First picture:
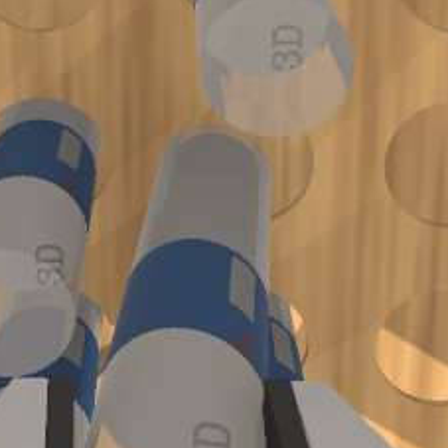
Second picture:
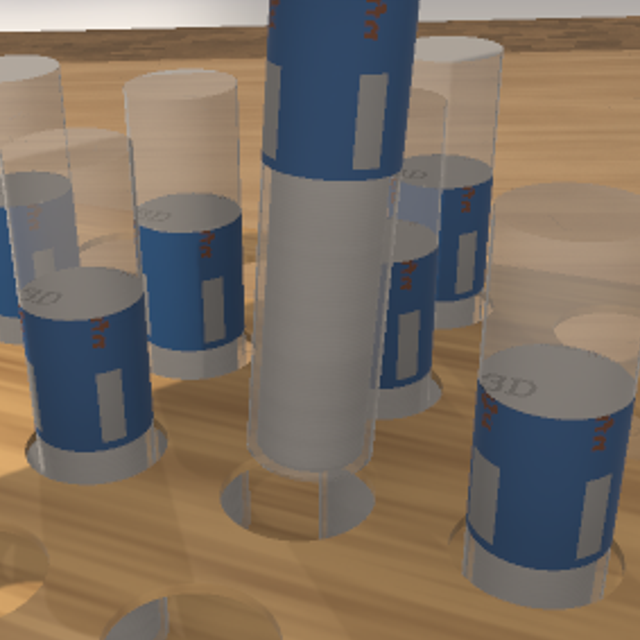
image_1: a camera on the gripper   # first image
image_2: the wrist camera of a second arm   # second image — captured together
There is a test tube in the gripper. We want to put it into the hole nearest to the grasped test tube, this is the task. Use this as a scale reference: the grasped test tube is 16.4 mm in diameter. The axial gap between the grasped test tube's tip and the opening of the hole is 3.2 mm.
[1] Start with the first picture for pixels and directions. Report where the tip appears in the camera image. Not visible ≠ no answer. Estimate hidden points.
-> x=214, y=173

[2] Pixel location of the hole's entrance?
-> x=245, y=163

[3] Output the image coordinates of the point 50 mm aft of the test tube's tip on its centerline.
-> x=188, y=356

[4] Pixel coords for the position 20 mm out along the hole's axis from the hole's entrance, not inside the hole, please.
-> x=255, y=225

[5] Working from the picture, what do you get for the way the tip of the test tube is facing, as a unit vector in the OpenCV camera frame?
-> [0.16, -0.20, 0.97]

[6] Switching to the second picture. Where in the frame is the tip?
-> x=308, y=453

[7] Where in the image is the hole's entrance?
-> x=297, y=493

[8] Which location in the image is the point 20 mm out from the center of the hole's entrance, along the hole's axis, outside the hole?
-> x=296, y=358

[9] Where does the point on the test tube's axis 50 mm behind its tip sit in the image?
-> x=338, y=68

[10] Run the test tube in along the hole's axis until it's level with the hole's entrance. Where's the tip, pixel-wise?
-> x=308, y=473

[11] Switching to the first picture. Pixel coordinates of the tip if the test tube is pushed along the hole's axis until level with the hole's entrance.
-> x=214, y=164

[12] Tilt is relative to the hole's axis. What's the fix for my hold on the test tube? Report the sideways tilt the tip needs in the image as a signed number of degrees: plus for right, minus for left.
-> -5°

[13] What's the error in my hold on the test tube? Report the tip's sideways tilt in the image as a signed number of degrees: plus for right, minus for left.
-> 5°

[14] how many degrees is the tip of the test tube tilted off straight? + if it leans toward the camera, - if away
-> -3°

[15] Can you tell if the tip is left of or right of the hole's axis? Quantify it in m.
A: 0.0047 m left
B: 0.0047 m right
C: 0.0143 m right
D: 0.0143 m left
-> A

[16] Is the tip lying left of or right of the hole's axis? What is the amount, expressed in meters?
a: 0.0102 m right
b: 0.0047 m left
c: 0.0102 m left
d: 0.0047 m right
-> b

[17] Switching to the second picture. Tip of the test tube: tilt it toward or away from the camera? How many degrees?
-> Away, 4°

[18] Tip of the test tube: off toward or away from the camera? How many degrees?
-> Toward, 4°
